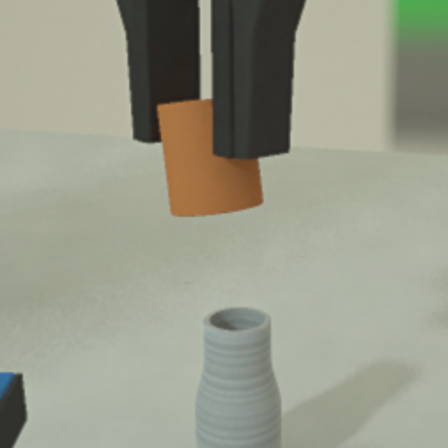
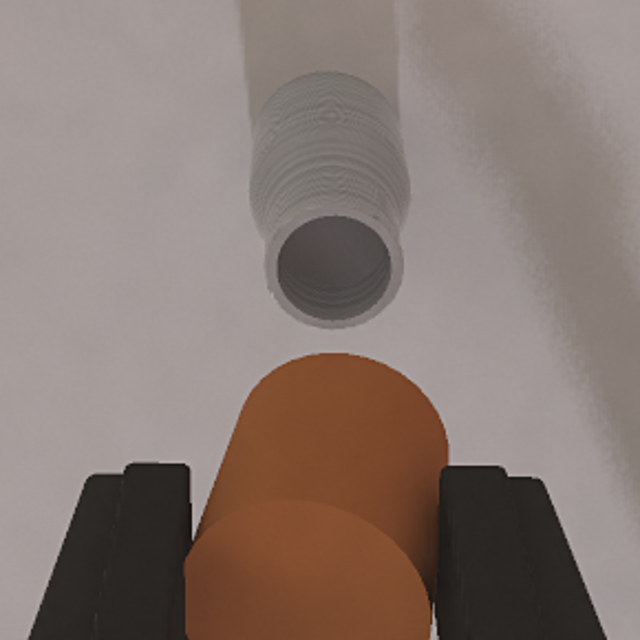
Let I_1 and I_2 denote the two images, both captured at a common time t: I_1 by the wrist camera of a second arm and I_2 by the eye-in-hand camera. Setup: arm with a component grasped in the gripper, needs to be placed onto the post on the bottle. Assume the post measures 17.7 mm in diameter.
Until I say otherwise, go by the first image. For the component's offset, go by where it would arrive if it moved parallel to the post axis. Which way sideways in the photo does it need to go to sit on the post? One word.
right

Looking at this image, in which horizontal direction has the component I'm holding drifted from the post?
To the left.

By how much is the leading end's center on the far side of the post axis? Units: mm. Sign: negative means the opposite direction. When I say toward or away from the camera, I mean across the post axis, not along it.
-4

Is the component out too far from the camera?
No

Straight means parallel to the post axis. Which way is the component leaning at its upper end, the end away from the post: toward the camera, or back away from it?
Back away from it

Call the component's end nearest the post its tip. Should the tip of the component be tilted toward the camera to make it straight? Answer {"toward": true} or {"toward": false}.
{"toward": false}

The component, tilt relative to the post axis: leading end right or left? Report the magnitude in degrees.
Right, 6 degrees

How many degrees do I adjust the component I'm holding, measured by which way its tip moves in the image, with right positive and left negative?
-6°
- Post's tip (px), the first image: (237, 319)
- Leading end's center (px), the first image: (217, 208)
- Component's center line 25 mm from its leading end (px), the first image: (205, 107)
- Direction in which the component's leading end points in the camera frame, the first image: [0.12, 0.99, 0.04]
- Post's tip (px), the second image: (334, 268)
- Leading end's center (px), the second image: (341, 447)
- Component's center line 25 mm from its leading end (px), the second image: (306, 598)
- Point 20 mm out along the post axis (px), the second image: (338, 346)
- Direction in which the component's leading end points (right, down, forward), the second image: [0.17, -0.29, 0.94]
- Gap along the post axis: 31 mm
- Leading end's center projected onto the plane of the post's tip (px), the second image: (334, 313)
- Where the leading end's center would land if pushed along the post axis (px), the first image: (219, 326)
